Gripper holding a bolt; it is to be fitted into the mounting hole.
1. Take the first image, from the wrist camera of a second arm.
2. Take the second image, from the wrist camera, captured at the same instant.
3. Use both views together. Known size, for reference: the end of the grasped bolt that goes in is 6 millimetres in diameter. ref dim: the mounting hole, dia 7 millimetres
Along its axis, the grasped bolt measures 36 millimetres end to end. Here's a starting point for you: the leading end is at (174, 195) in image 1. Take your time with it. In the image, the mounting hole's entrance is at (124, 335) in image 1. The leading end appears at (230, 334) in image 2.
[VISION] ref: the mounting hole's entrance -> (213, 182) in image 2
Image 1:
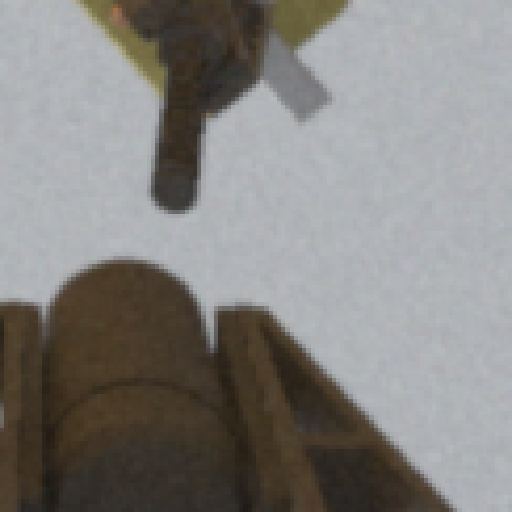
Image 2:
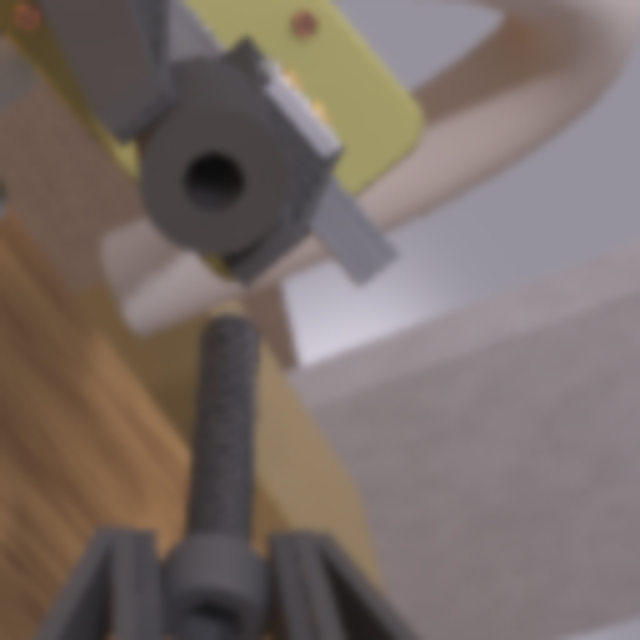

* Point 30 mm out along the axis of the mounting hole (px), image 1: (109, 214)
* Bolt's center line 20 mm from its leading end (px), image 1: (184, 99)
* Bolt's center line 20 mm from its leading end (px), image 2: (221, 478)
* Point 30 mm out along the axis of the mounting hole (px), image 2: (234, 269)
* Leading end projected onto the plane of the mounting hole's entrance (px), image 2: (215, 261)
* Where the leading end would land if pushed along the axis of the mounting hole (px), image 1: (195, 284)
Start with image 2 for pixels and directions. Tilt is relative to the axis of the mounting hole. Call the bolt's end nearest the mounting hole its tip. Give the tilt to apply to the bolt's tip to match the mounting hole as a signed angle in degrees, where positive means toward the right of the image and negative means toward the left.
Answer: -10°
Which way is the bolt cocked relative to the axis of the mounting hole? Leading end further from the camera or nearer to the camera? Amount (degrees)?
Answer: 16° nearer
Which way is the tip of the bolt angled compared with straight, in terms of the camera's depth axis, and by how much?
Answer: Toward the camera, 16°
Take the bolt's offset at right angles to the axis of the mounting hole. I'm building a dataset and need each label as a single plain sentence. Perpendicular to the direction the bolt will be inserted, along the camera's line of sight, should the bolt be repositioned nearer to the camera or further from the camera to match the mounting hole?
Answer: It should be repositioned nearer to the camera.
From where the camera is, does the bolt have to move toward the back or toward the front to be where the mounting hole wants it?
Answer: front
